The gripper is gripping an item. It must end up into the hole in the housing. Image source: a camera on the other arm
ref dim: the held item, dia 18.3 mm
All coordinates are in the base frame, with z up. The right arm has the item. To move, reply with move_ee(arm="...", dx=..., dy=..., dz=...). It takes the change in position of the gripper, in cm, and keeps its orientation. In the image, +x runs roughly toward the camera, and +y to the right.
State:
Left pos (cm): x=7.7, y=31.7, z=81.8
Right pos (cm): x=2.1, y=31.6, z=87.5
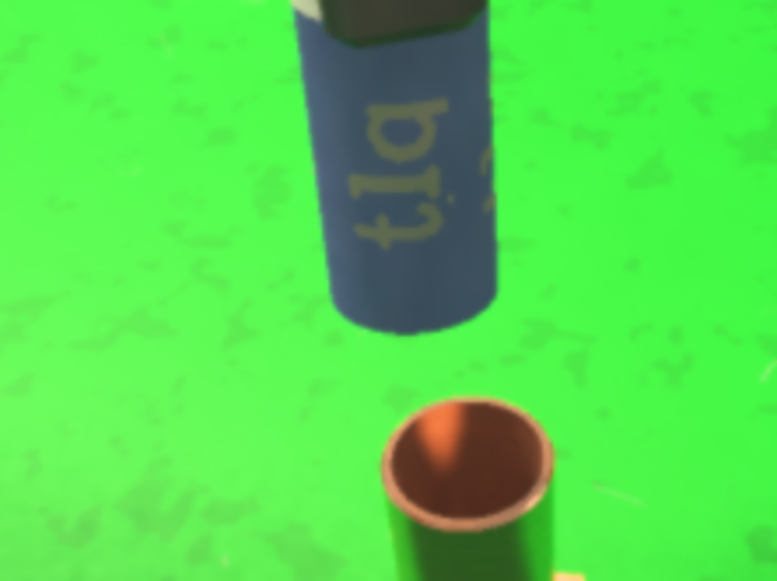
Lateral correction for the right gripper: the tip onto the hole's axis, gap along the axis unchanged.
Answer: move_ee(arm="right", dx=0.0, dy=0.4, dz=0.0)
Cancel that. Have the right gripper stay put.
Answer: move_ee(arm="right", dx=0.0, dy=0.0, dz=0.0)
